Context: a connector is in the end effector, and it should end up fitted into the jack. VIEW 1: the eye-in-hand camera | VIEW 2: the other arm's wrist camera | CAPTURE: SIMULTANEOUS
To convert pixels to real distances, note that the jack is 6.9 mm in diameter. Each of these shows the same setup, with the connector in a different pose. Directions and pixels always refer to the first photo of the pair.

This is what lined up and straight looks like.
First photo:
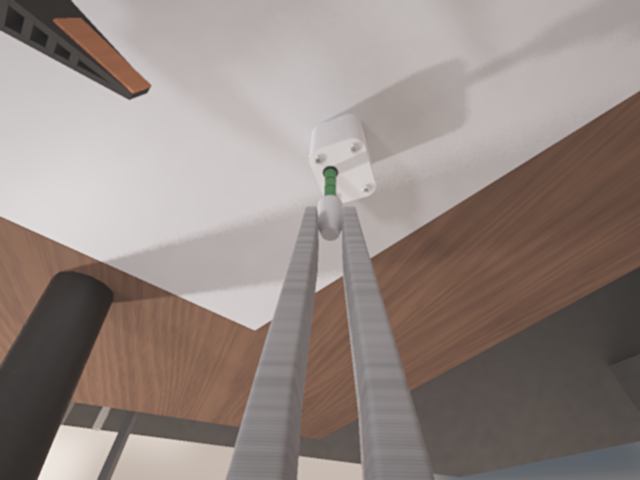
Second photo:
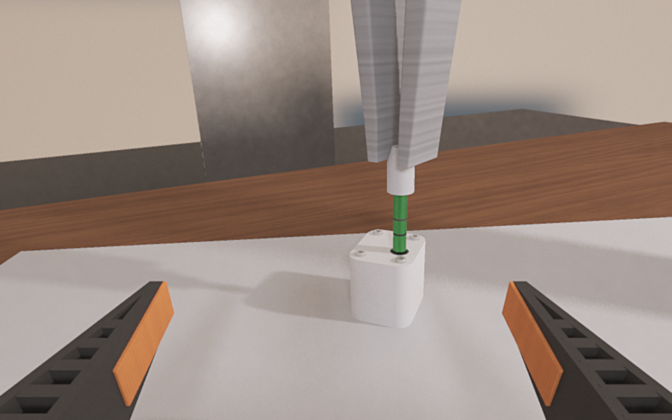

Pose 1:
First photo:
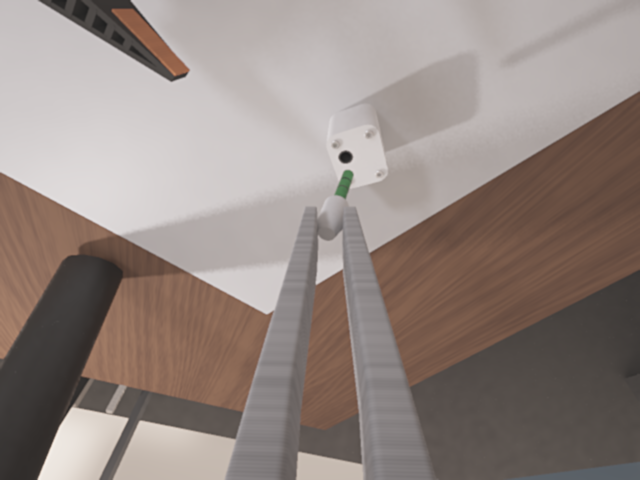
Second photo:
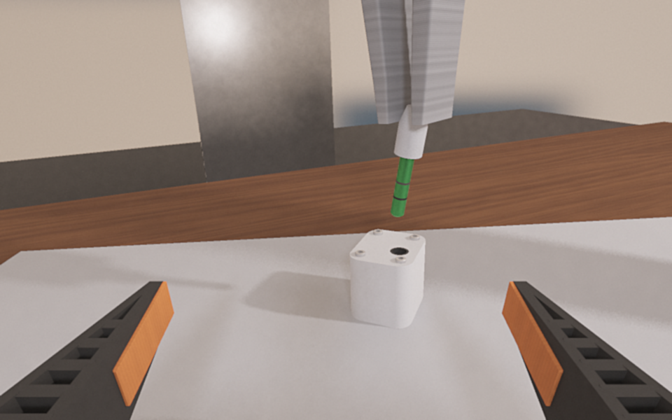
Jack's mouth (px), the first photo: [345, 157]

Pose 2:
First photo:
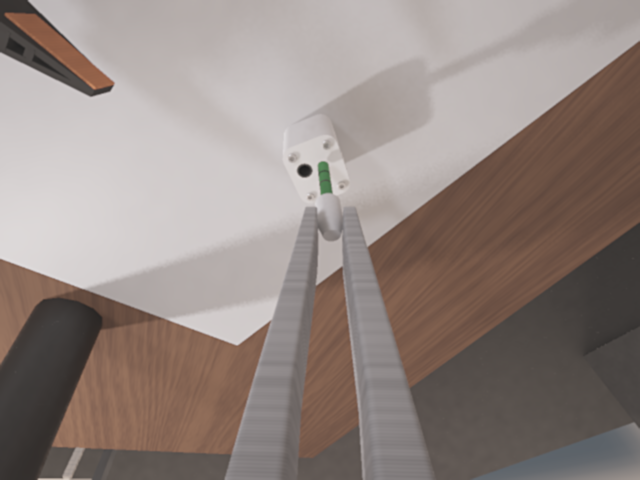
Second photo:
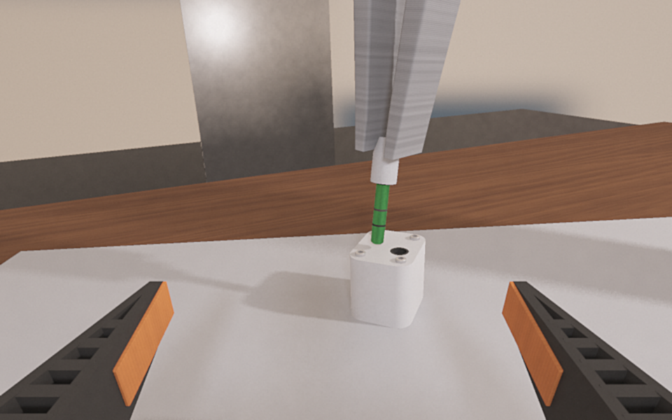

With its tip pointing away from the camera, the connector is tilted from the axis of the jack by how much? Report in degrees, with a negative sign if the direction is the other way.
-10
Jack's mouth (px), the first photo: [304, 170]

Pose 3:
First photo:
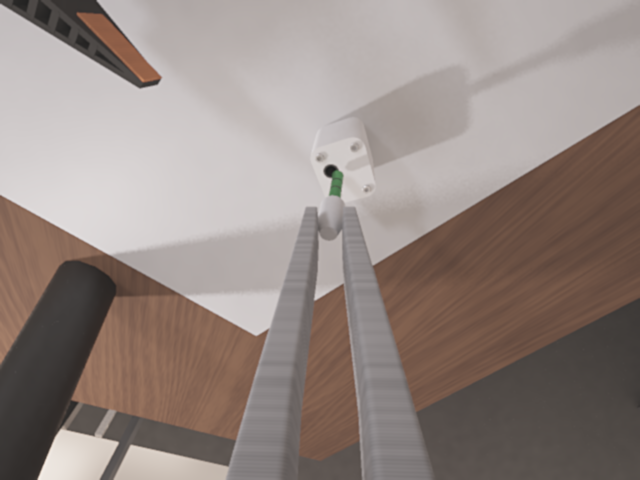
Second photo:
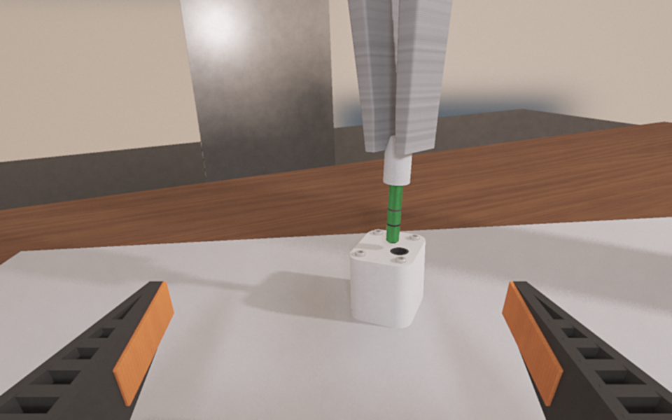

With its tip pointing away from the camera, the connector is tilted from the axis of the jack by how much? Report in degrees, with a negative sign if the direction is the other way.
-2
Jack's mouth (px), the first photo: [331, 171]
